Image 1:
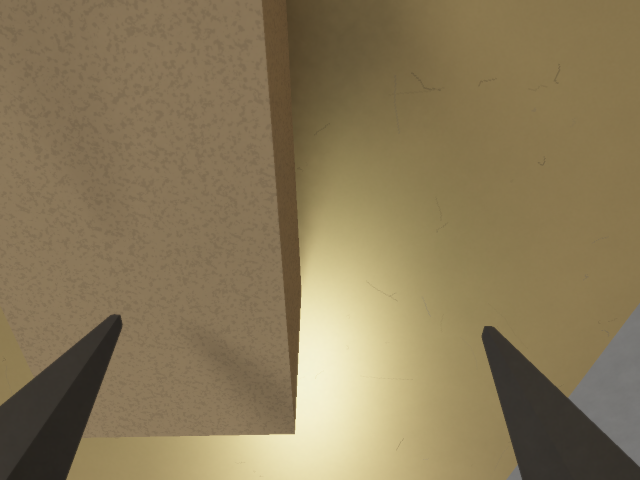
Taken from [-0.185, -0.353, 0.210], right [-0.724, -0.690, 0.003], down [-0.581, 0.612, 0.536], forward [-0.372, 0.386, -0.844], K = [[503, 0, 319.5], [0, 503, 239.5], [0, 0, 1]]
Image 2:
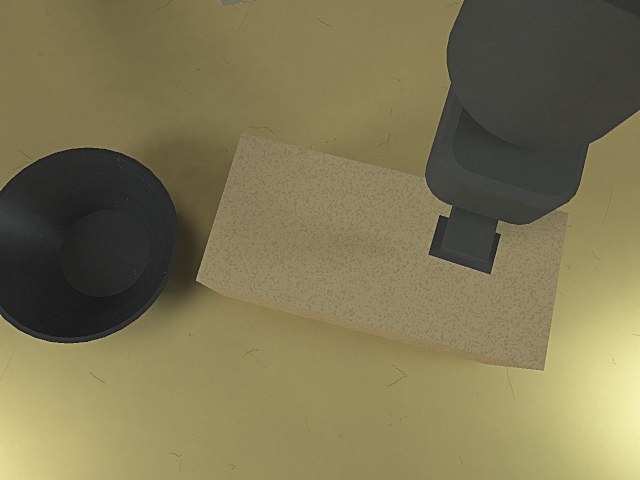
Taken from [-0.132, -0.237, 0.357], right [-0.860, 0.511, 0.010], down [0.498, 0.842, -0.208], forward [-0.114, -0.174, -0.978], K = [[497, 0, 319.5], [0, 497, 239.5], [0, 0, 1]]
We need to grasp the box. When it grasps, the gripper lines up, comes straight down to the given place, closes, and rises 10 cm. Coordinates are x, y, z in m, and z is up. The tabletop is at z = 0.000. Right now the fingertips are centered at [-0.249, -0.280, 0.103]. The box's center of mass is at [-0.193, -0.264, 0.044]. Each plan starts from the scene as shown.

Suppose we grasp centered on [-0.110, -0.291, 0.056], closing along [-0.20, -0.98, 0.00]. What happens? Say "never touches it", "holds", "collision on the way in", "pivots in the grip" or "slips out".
slips out

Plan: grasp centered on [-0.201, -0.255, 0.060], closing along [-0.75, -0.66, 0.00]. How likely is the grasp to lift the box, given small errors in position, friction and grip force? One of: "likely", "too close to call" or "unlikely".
likely

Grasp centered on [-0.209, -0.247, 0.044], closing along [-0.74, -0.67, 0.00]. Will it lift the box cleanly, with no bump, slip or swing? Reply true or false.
true

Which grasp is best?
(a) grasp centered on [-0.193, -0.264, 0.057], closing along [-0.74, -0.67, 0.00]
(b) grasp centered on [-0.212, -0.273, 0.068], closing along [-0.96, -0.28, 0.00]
(a)

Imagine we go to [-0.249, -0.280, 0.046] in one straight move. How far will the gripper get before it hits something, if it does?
About 0.015 m

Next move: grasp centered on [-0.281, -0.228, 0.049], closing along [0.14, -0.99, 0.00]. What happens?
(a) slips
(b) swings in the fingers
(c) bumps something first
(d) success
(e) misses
a

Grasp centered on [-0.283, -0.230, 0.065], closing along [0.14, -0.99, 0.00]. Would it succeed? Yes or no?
No

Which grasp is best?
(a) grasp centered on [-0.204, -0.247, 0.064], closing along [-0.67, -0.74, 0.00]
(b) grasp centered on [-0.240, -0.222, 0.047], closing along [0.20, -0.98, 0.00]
(a)

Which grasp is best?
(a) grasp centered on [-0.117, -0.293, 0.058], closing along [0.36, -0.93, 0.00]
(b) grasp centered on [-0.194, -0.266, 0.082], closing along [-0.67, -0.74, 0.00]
(b)

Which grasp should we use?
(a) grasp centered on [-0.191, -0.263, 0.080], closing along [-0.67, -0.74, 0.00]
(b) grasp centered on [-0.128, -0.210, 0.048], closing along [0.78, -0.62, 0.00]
(a)
